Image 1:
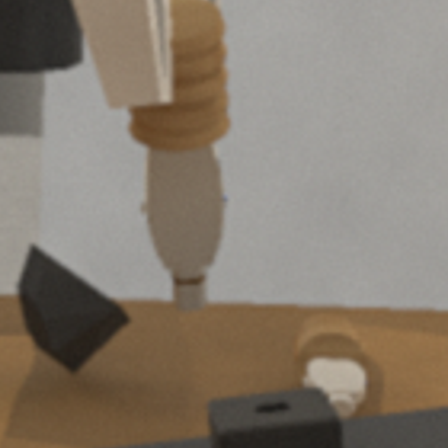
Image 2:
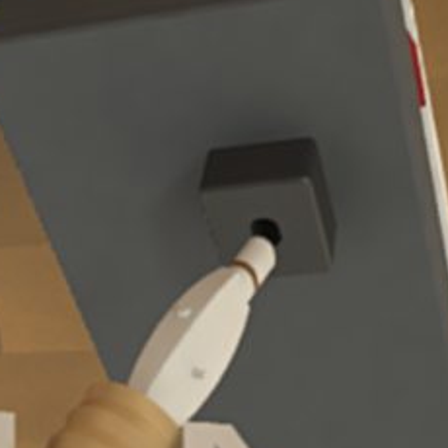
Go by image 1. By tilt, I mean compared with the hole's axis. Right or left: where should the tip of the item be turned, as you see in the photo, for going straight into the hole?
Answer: right
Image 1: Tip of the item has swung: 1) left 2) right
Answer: 1
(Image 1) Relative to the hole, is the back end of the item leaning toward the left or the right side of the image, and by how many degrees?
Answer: Toward the right side, 2 degrees
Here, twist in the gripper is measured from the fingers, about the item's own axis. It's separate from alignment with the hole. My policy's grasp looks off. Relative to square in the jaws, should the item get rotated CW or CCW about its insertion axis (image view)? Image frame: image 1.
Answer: CW
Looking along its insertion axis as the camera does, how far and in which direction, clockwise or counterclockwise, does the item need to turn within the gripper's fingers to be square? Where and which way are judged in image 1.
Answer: It needs to turn 20° clockwise in the fingers.
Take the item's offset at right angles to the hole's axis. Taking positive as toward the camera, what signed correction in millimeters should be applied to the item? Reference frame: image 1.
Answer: +2 mm
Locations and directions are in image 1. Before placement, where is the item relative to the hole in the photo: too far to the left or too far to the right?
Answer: It's too far to the left.
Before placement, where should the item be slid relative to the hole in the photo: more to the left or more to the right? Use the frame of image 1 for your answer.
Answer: It should be slid more to the right.
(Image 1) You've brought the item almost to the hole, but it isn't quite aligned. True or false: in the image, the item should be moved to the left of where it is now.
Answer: False
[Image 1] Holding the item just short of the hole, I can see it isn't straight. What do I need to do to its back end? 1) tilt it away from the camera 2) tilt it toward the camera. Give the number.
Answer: 1
